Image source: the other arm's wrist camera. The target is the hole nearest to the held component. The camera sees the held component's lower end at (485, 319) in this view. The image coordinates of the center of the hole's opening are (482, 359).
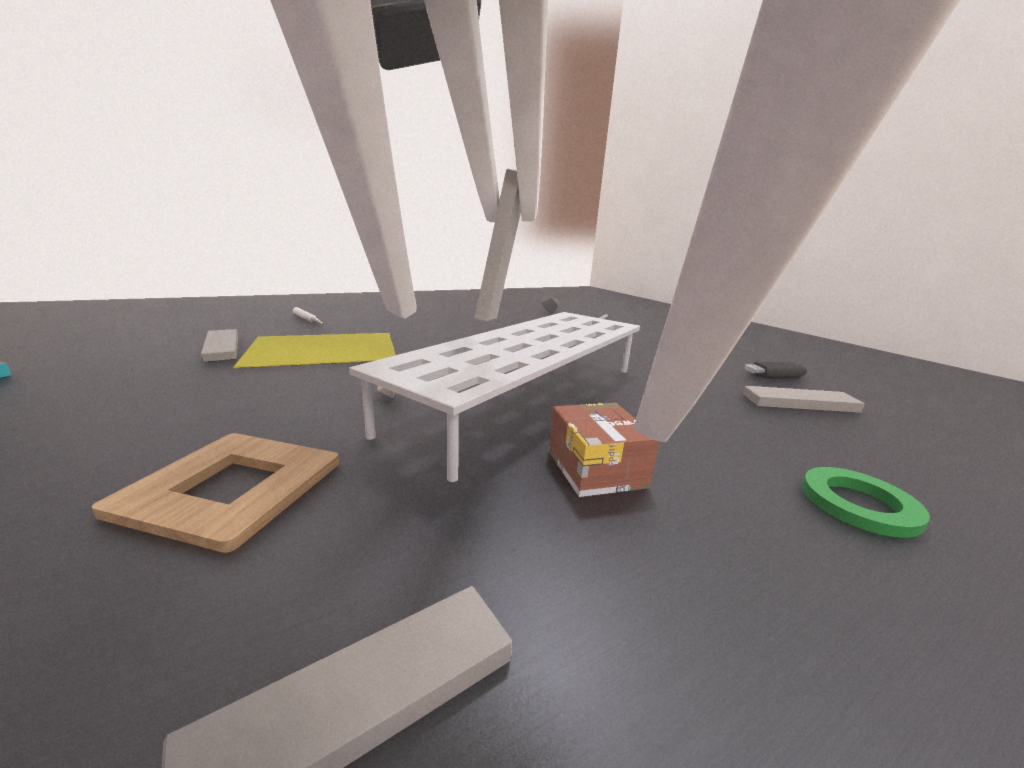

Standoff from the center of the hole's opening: 22 mm
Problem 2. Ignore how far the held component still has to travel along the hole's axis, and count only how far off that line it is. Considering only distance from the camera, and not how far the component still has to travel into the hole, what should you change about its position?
Move it closer to the camera
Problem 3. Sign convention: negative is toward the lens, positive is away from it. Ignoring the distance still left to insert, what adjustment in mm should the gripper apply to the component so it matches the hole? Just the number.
-4
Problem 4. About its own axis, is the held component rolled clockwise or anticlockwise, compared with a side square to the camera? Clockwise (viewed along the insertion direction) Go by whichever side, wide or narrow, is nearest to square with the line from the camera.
Clockwise
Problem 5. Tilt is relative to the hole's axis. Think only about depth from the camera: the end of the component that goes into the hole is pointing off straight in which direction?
Toward the camera
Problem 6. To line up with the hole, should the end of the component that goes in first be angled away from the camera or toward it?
away
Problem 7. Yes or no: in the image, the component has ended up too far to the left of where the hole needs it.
No
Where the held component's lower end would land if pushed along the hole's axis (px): (484, 357)
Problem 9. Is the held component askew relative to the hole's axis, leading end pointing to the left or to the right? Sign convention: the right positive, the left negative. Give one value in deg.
-11
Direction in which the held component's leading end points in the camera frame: [-0.23, 0.94, 0.27]
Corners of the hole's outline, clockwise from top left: (463, 361), (489, 353), (500, 356), (475, 365)
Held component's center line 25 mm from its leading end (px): (495, 273)
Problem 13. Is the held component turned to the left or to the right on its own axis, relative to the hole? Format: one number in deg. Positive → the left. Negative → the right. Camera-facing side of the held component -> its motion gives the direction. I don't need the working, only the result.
-24
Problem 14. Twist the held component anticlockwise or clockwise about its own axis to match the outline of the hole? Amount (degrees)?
Clockwise, 24°
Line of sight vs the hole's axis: 72°
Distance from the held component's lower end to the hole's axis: 4 mm
